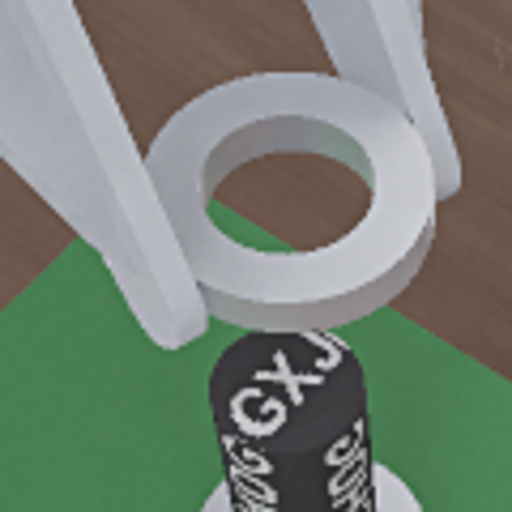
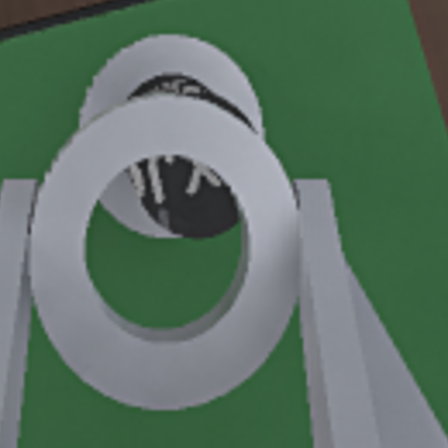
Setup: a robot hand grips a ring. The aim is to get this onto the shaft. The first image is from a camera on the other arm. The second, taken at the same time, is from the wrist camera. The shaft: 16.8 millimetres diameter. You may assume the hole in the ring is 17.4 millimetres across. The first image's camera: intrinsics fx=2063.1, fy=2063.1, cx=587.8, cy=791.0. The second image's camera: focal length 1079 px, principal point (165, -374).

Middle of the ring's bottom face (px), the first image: (292, 218)
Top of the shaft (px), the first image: (285, 376)
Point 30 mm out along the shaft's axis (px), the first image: (257, 187)
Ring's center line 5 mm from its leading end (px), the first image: (287, 184)
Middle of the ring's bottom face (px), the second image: (163, 236)
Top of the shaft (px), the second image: (200, 166)
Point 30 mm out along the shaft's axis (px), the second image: (238, 210)
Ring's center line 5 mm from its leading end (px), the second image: (167, 246)
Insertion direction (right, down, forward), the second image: [-0.10, 0.33, 0.94]
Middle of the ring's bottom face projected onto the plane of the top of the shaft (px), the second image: (150, 209)
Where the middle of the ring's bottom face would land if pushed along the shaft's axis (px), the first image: (304, 318)

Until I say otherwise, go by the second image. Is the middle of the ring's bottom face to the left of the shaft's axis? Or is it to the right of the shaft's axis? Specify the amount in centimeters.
0.62 cm left

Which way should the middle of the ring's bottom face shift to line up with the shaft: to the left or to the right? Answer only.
Right

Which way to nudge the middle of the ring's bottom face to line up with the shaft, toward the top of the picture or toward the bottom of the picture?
Up

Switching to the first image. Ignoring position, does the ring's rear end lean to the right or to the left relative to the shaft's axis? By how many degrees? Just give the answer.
0°
